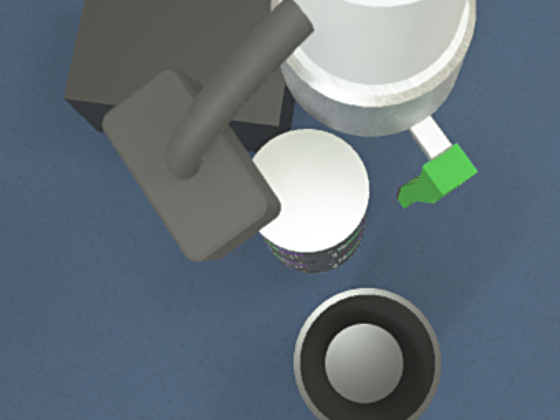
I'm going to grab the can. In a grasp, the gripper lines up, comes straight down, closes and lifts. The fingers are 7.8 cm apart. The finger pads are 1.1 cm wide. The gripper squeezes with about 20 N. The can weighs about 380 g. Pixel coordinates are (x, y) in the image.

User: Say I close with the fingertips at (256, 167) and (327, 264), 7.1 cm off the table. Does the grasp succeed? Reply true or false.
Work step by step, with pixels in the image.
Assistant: Way in: clear.
The fingers overlap it by 3.9 cm from their tips.
Width at the pads: 7.1 cm
Once gripped, the pads press on it about 15° from head-on.
Weight: about 380 g
Center of mass: (310, 207), 1.4 cm horizontally from the middle of where it's gripped
The pads can hold that.
Answer: true
